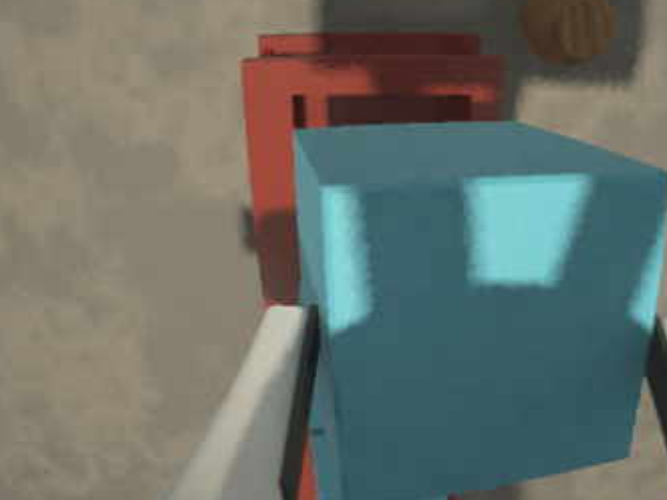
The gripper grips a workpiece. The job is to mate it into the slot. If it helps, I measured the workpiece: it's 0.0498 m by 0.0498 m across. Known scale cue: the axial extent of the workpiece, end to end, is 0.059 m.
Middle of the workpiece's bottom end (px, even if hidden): [409, 233]
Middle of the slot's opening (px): [381, 176]
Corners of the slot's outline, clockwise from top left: [291, 95], [472, 94], [460, 248], [300, 251]
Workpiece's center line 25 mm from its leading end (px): [441, 270]
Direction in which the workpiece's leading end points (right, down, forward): [-0.22, -0.35, 0.91]
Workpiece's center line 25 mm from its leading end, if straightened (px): [420, 297]
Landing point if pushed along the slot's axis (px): [395, 153]
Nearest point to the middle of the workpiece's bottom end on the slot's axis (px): [391, 260]

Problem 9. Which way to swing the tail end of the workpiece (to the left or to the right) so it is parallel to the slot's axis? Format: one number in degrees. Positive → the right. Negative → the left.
-10

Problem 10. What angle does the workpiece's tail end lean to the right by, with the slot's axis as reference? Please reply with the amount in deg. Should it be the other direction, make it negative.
10

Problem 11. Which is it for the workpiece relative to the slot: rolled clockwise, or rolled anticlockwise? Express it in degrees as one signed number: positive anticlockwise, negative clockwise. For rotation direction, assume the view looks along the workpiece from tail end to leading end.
0

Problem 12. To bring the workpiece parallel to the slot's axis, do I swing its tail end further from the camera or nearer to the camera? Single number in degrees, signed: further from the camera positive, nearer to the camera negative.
11

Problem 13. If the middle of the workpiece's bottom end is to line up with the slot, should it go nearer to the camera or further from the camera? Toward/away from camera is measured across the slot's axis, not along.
Further

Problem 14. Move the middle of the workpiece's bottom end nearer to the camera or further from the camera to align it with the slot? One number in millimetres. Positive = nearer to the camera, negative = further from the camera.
-6.4
